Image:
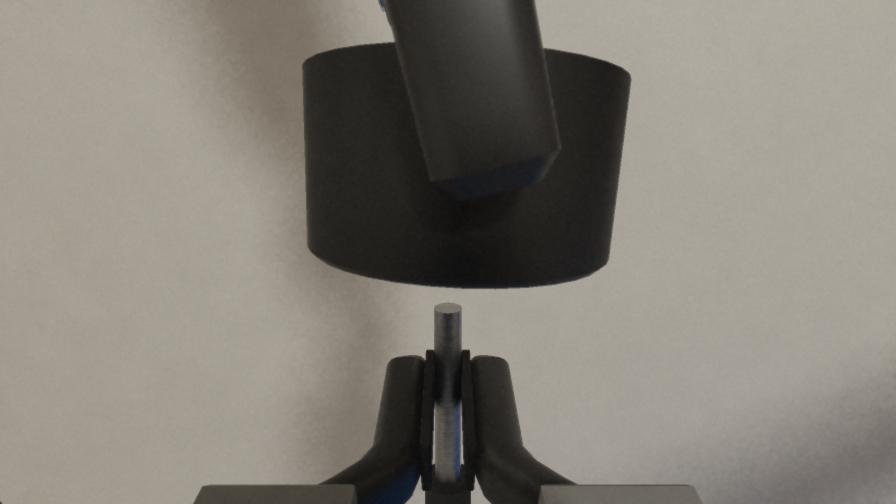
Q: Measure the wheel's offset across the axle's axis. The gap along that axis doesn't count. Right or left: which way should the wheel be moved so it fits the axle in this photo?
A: left
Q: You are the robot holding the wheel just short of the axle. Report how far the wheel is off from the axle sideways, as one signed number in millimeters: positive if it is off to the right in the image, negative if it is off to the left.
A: +1.3 mm
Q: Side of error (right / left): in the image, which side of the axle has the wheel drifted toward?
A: Right
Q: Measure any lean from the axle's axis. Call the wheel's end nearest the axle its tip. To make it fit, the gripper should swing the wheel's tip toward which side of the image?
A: Right
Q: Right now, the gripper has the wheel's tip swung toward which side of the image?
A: Left
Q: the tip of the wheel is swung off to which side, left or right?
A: left
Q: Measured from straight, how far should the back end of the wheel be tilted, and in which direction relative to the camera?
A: 2°, toward the camera
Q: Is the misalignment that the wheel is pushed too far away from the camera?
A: No
